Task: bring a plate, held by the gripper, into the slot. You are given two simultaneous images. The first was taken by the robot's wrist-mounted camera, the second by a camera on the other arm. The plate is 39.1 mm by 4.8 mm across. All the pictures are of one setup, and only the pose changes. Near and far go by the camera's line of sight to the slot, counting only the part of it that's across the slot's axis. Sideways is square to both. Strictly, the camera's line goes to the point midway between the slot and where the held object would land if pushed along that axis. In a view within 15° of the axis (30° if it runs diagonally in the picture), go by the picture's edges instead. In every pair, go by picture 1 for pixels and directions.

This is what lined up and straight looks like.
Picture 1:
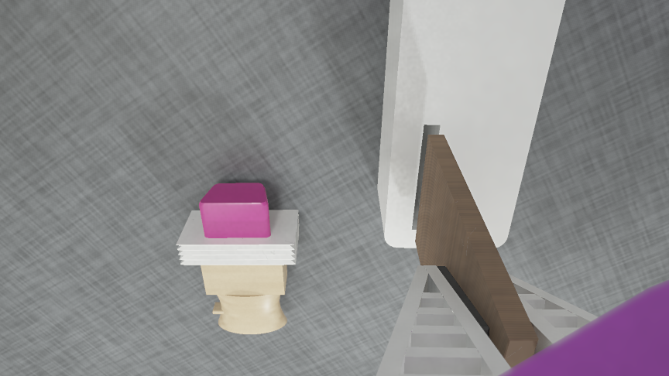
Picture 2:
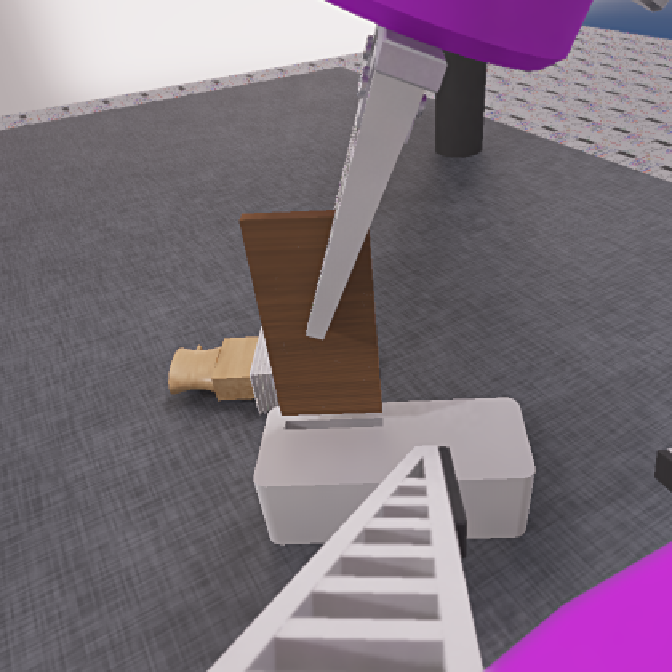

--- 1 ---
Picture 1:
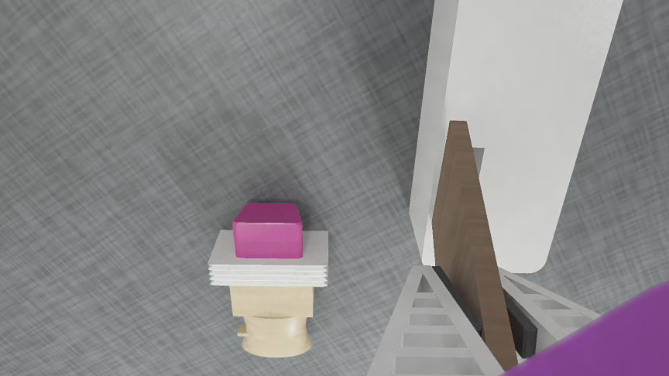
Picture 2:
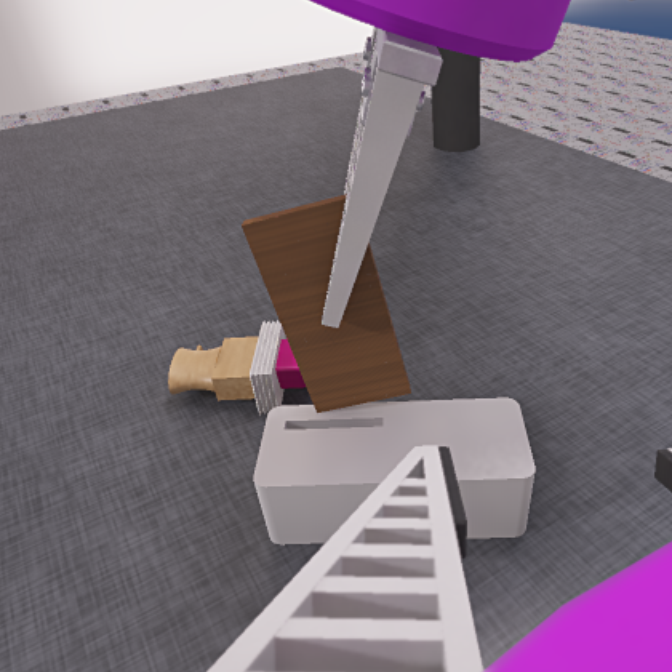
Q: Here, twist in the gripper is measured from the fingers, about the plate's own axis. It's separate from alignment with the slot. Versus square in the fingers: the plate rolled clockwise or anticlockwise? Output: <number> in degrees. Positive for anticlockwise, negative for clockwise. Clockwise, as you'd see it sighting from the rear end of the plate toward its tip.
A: +0.5

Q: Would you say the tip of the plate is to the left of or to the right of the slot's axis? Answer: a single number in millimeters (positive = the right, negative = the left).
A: -1.5
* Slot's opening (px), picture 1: (466, 203)
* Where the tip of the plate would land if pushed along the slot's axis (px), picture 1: (445, 169)
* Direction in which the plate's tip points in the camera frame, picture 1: [0.11, -0.65, 0.75]
